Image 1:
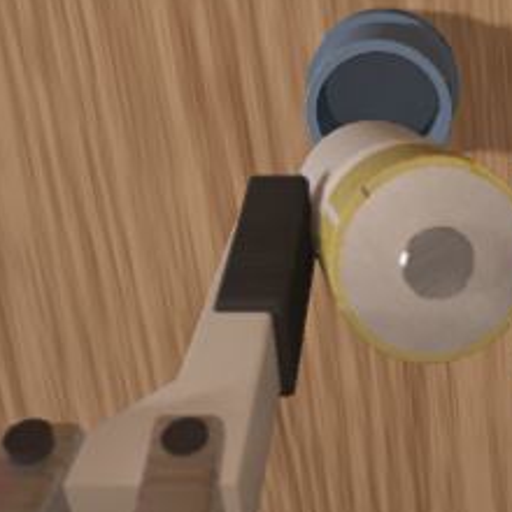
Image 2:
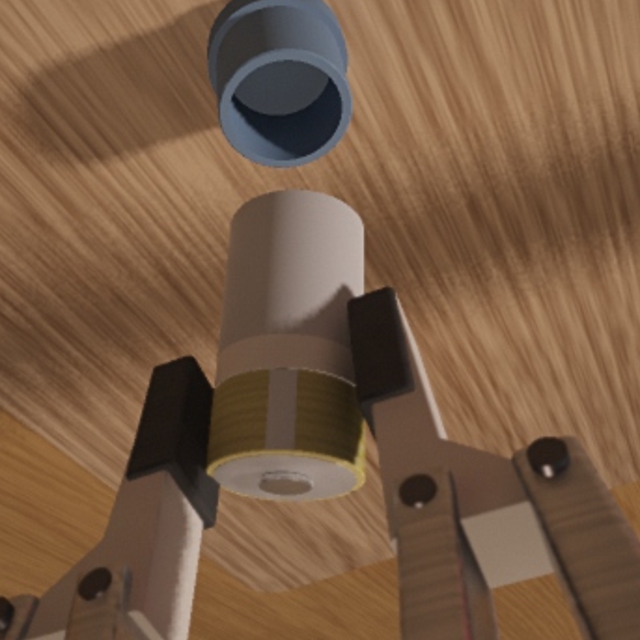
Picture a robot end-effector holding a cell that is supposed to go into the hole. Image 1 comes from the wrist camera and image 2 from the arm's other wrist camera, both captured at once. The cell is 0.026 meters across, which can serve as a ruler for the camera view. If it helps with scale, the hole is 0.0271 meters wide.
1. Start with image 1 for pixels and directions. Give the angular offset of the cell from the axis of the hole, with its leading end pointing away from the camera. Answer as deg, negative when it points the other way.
12.5
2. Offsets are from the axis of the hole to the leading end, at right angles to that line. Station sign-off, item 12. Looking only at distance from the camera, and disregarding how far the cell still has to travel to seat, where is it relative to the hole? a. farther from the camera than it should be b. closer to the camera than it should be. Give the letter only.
a
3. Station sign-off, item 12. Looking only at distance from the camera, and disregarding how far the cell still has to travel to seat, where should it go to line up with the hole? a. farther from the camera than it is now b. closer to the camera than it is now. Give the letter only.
b
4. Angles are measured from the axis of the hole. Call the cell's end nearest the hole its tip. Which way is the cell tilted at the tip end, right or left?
Left
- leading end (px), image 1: [372, 195]
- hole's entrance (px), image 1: [378, 112]
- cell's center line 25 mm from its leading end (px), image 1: [398, 222]
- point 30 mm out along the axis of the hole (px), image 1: [370, 154]
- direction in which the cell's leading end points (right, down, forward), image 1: [-0.22, -0.12, 0.97]
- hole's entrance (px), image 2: [286, 112]
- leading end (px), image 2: [297, 230]
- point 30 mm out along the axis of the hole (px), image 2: [298, 189]
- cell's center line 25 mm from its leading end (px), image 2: [291, 343]
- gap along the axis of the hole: 45.6 mm
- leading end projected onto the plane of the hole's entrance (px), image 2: [278, 106]
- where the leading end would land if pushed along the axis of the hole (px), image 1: [383, 123]
